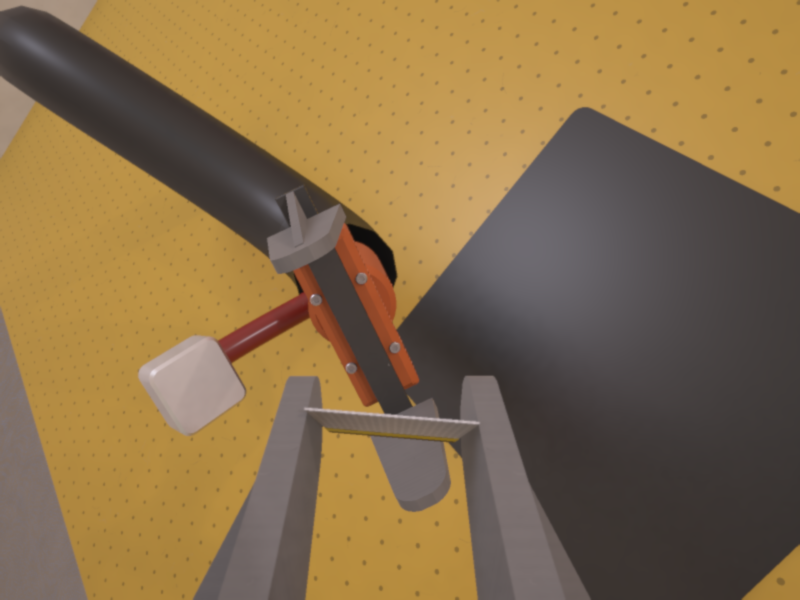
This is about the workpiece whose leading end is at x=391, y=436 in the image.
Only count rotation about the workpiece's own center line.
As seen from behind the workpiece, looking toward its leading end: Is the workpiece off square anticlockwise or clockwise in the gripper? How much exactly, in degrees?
Clockwise, 5 degrees
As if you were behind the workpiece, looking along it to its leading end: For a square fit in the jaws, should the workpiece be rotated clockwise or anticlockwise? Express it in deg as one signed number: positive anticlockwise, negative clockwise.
5
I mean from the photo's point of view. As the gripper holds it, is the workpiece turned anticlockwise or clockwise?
Clockwise
